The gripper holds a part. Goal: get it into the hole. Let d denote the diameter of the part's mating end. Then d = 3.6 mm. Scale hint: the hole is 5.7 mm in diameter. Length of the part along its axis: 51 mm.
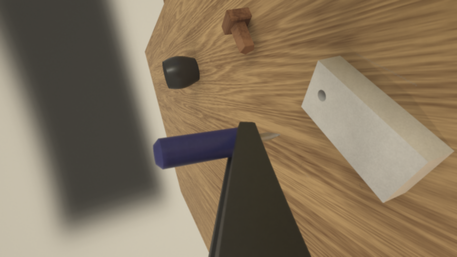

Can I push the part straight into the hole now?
Not yet. Swing the part's tail end 7° down in the image and 4° away from the camera, pivoting on its tip. Move the part 11.4 mm up in the image and 5.9 mm away from the camera. Then push it straight in.
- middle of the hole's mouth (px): (321, 95)
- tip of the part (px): (279, 134)
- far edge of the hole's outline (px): (318, 97)
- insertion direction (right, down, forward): [0.92, -0.26, 0.30]
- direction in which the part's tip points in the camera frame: [0.93, -0.13, 0.36]
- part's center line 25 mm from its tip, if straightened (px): (224, 151)
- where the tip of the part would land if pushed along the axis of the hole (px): (337, 117)
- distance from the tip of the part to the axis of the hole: 12.9 mm
